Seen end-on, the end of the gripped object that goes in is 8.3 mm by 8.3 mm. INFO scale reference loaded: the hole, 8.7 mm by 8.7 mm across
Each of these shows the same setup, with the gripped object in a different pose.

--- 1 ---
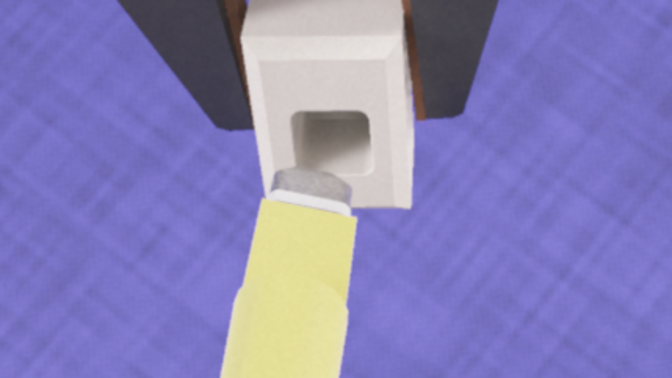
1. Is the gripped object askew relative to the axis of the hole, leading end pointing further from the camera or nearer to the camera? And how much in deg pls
2.1° further
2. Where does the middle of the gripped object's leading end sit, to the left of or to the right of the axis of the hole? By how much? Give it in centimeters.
0.17 cm left
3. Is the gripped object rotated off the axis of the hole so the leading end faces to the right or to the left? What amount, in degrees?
1.3° right
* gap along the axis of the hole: 0.91 cm

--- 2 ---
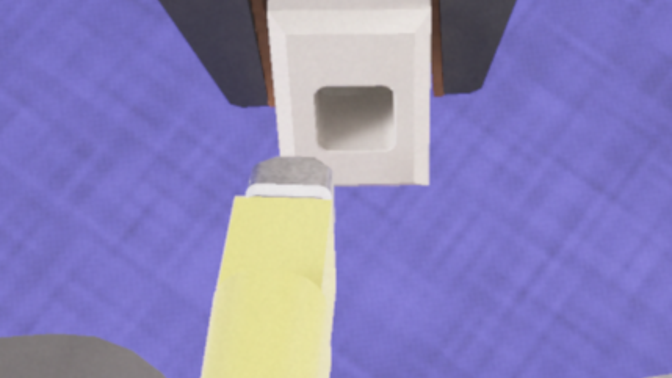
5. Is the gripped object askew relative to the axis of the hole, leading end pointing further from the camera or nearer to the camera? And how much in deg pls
0.5° further
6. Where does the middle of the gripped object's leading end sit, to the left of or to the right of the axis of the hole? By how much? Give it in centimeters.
0.62 cm left
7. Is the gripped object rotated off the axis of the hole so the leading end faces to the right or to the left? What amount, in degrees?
3.9° right
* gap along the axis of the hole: 0.92 cm

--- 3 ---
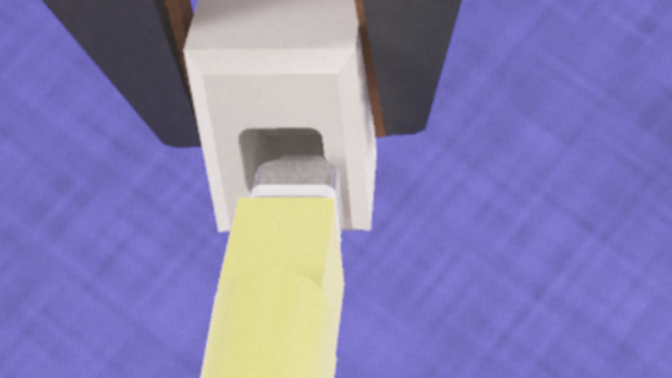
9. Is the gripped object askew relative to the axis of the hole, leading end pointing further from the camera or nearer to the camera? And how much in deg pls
0.3° nearer
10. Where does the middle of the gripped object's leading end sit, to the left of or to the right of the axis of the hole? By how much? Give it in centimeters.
0.22 cm right
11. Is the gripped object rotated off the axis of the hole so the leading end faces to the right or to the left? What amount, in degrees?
1.1° right
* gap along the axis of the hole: 0.08 cm

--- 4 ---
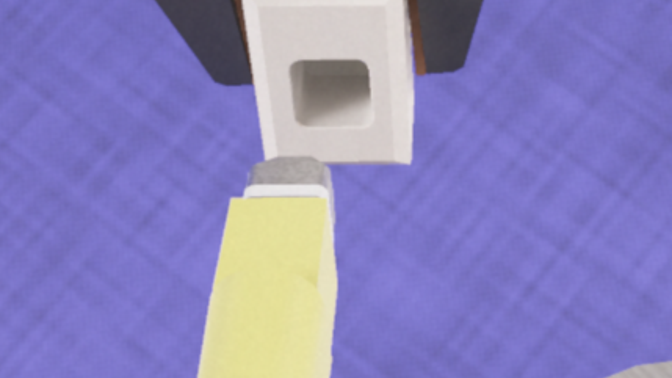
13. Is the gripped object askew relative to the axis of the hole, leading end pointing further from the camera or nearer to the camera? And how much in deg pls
1.2° nearer
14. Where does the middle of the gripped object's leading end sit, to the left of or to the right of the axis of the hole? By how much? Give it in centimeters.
0.26 cm left
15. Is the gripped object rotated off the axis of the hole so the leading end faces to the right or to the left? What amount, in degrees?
0.2° left
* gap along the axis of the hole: 1.19 cm
